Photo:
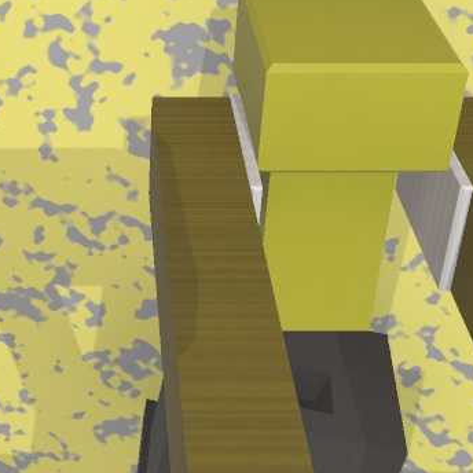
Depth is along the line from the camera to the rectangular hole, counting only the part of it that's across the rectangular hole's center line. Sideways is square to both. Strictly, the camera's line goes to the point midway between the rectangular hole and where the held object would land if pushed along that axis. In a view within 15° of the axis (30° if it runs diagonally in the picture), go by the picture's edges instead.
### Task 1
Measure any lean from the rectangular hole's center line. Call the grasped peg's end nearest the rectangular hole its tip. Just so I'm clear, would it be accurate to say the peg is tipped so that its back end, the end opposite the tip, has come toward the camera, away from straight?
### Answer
Yes
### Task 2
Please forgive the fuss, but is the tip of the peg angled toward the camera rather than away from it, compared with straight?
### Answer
No
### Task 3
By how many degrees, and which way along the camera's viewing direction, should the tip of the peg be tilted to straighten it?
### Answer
3° toward the camera
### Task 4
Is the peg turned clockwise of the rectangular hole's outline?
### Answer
No.
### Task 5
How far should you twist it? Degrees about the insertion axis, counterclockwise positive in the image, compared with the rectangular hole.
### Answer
-8
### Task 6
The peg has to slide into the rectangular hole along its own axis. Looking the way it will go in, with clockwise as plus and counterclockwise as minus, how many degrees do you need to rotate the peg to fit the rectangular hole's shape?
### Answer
+8°
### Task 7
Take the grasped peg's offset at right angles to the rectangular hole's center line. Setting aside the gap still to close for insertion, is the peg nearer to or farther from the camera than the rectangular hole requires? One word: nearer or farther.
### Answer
nearer
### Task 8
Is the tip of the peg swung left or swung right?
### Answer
It's swung right.
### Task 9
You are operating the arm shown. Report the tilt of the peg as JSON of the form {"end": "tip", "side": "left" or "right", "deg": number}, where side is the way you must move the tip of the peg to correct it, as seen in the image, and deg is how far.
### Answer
{"end": "tip", "side": "left", "deg": 7}
